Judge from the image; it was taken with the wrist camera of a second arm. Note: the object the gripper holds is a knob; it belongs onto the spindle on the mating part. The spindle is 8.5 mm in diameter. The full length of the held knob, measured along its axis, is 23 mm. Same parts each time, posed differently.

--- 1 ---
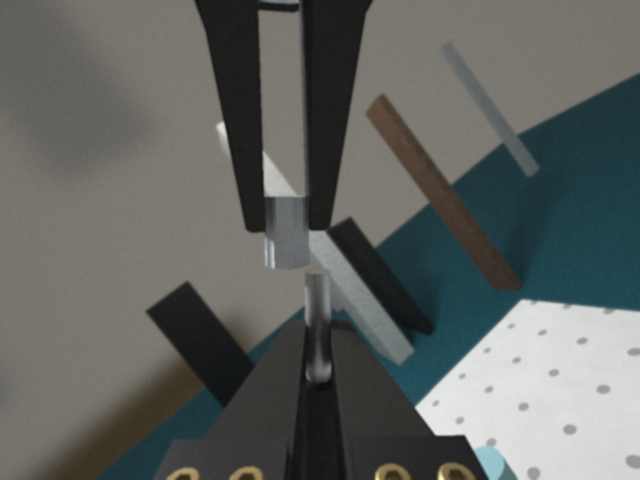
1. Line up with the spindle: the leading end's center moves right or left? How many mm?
Right, 10.0 mm

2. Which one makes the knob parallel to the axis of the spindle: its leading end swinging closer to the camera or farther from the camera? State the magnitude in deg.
0°

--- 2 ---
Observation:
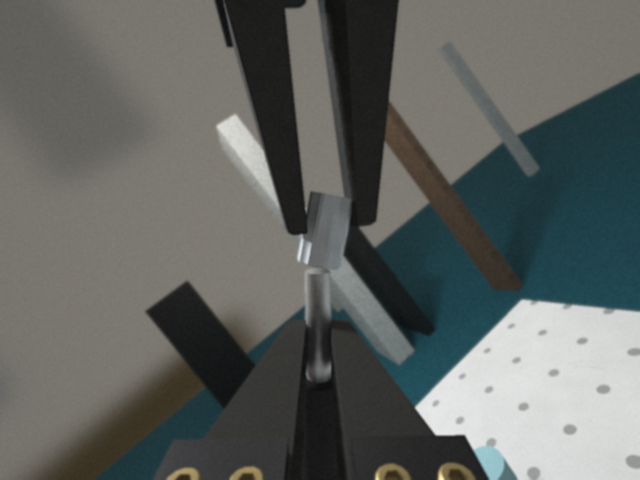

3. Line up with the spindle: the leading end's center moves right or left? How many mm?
Left, 0.4 mm

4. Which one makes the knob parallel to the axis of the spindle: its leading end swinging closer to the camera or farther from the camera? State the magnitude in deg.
Farther, 2°

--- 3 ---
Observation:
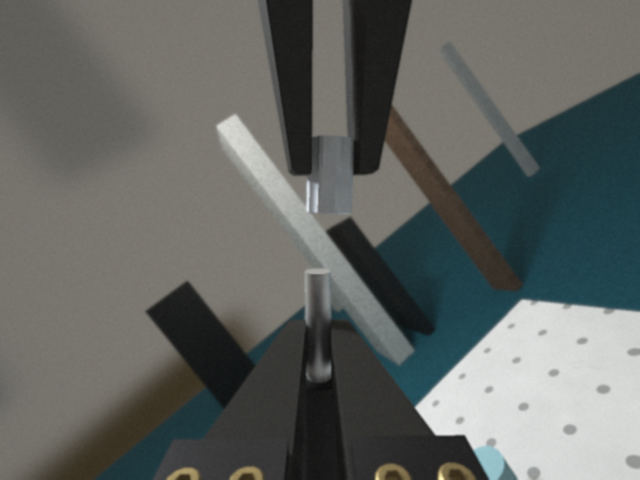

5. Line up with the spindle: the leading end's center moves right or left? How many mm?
Left, 3.9 mm

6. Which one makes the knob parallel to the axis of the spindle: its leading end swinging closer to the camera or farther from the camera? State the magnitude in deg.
0°

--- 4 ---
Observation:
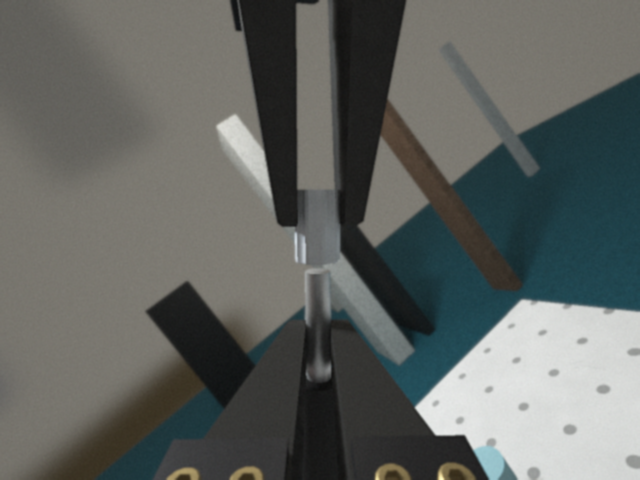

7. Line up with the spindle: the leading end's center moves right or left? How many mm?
0.0 mm

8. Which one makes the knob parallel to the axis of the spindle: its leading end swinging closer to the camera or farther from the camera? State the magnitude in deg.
0°

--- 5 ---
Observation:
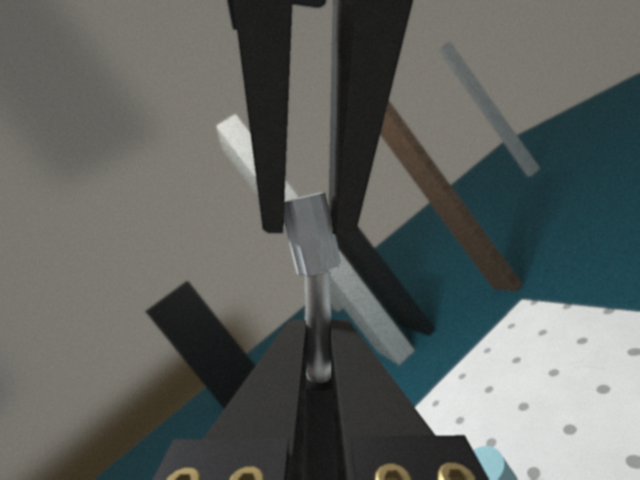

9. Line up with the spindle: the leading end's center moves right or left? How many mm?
Left, 0.4 mm

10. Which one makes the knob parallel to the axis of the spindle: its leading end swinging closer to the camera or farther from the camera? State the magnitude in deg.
Closer, 2°
